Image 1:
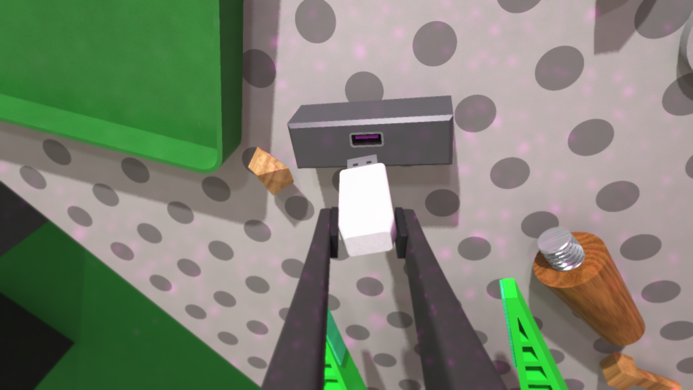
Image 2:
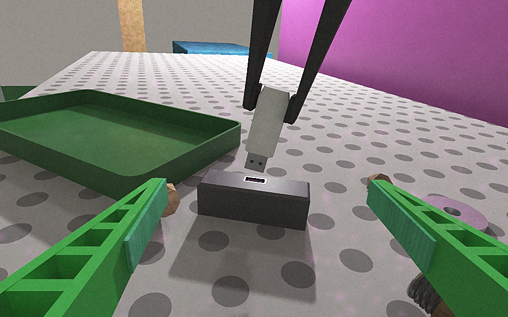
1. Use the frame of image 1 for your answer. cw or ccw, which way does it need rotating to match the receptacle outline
cw
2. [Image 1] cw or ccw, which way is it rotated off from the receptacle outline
ccw
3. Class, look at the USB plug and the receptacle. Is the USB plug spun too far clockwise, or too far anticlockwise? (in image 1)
anticlockwise
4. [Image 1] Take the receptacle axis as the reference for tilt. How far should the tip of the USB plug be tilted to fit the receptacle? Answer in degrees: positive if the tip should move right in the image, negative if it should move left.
+10°
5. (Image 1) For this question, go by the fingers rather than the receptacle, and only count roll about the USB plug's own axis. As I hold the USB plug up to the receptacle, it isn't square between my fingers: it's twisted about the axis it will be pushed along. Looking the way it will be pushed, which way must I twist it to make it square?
Clockwise
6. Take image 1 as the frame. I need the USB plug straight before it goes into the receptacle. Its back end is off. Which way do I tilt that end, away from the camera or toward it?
Away from the camera.
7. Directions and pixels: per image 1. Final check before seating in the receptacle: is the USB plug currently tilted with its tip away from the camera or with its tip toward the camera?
It is tilted with its tip 4° away from the camera.
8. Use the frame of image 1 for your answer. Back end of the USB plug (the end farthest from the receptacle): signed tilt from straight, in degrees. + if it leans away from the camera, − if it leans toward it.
-4°
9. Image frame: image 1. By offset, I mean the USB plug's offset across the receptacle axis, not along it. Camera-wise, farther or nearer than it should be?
Farther
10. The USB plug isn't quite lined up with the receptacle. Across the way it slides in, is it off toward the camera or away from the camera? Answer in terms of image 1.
away
